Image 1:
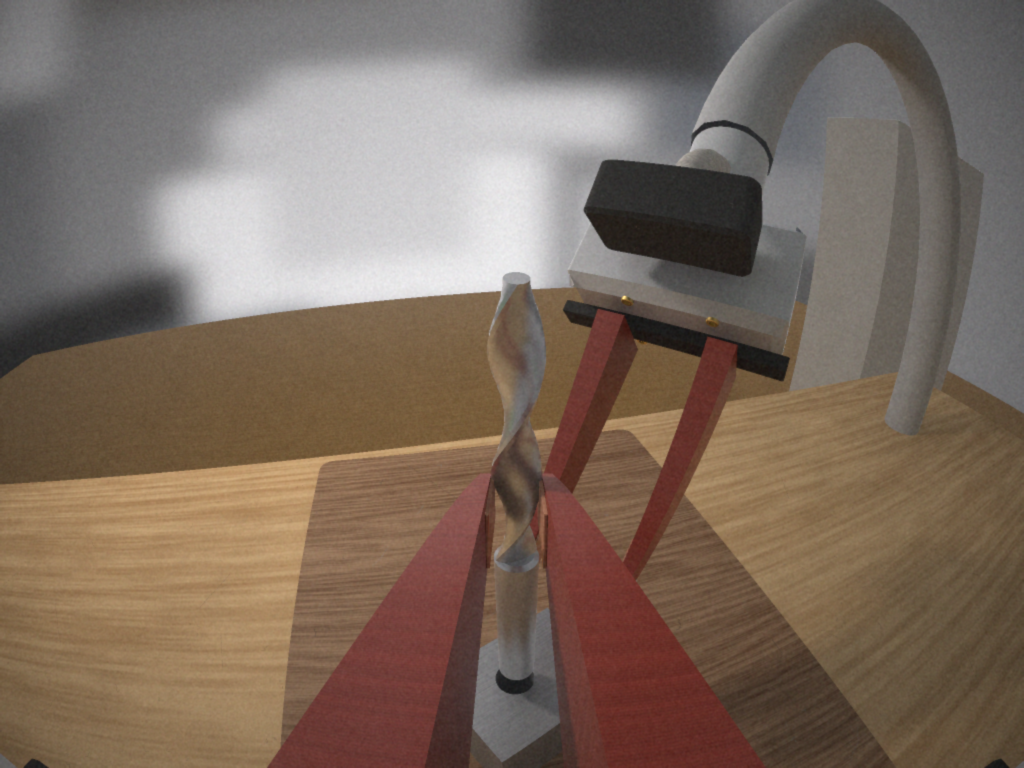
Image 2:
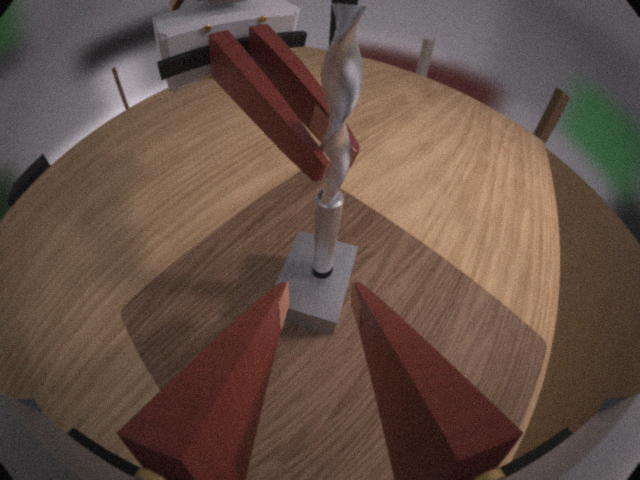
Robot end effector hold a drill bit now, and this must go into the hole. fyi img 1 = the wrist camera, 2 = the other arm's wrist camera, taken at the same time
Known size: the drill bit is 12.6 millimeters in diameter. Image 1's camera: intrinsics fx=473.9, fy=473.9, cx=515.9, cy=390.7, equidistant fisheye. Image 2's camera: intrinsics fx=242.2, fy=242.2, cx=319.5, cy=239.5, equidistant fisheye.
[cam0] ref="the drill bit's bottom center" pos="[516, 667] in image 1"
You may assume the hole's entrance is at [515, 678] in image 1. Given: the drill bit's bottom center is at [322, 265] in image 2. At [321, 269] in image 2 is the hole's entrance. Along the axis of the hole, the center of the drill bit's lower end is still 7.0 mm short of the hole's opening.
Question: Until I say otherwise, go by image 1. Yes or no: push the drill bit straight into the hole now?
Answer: No. Move the drill bit 1 mm toward the camera. Then guide it straight in.
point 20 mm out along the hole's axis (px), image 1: [515, 650]
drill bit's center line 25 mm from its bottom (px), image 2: [324, 242]
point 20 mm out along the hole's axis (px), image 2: [323, 253]
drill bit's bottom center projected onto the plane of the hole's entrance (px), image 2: [321, 270]
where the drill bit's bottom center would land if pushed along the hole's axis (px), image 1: [516, 676]
